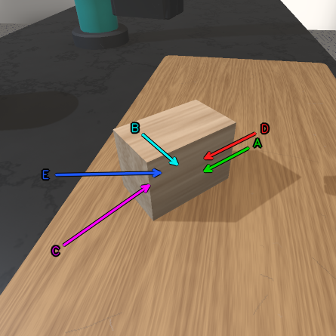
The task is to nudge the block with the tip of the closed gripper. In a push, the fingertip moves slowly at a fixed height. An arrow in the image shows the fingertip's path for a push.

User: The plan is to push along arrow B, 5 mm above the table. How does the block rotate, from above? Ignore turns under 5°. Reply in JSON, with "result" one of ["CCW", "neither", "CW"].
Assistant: {"result": "CW"}
